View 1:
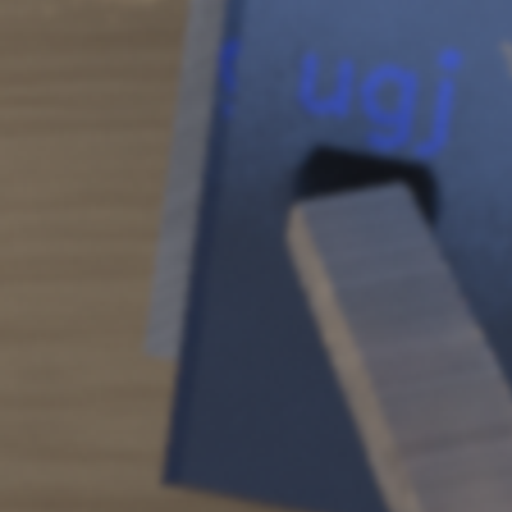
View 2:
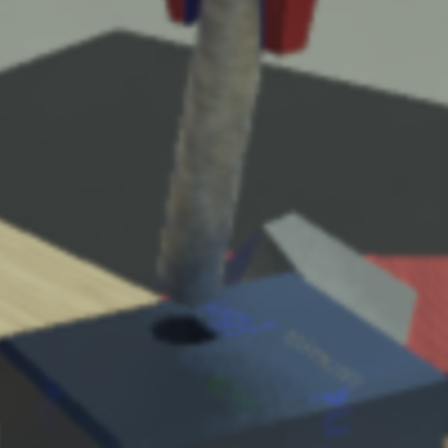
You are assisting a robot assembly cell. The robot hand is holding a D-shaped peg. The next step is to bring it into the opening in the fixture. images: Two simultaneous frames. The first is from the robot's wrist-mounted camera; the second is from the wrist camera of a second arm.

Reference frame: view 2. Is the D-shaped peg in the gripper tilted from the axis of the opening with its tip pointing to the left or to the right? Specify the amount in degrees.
8° left
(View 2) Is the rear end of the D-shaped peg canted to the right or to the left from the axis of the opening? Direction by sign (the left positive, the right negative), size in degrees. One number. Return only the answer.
-8
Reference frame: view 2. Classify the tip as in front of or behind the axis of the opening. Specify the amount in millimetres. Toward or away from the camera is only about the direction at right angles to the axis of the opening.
1.3 mm behind
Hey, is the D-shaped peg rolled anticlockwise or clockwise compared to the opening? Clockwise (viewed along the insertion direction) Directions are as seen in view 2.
Anticlockwise
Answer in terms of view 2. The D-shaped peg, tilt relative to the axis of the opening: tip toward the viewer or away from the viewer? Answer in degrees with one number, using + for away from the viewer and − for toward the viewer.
14
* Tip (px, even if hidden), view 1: (351,225)
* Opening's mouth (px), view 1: (366,198)
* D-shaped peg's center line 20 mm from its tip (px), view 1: (423,387)
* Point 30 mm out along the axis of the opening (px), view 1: (351,428)
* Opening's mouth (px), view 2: (185,328)
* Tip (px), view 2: (187,288)
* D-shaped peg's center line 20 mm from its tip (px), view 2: (206,178)
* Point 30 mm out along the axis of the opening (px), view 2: (186,139)
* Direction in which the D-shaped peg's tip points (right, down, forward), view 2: [-0.12, 0.74, 0.66]
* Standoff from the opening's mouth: 6.1 mm
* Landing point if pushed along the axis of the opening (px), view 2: (187,325)
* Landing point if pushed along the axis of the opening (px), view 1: (354,185)
